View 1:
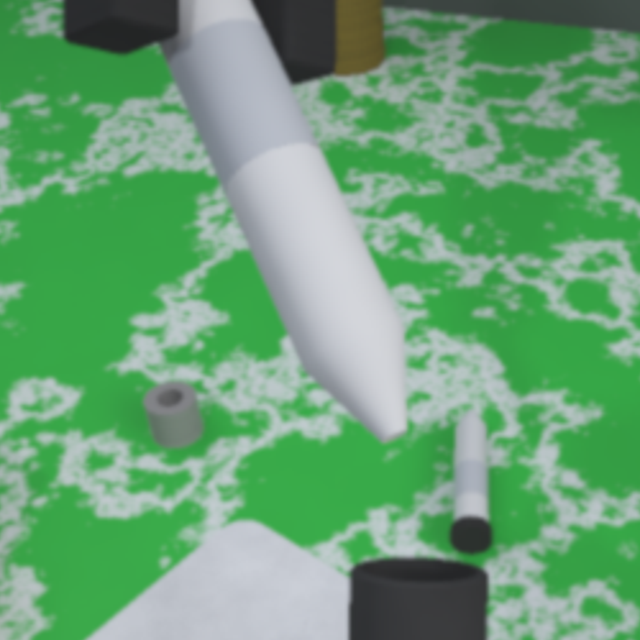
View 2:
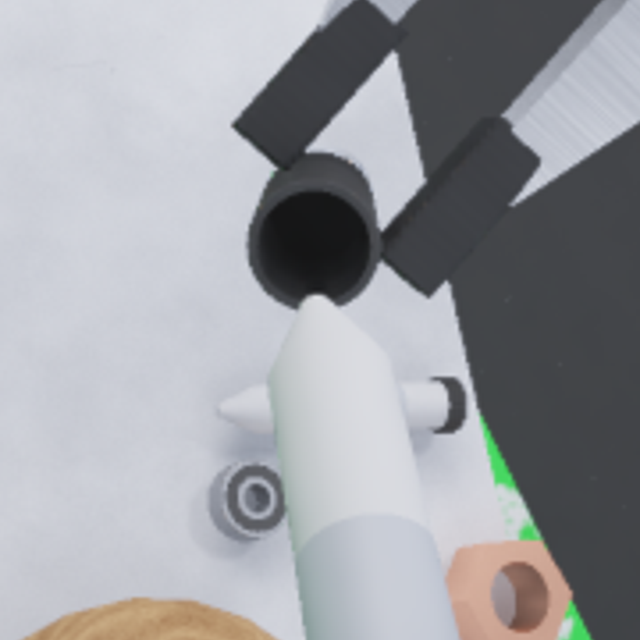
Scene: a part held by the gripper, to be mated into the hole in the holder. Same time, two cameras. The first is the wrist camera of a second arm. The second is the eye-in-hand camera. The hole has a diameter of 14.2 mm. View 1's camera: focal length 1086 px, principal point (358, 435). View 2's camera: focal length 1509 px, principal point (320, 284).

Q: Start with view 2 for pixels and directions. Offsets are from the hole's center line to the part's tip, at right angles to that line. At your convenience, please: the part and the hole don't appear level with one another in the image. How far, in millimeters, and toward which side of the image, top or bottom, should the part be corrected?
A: Toward the top, 4.4 mm
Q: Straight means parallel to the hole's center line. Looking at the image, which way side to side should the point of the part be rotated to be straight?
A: Right
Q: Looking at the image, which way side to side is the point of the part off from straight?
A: Left
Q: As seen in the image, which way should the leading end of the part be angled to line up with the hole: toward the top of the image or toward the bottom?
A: bottom
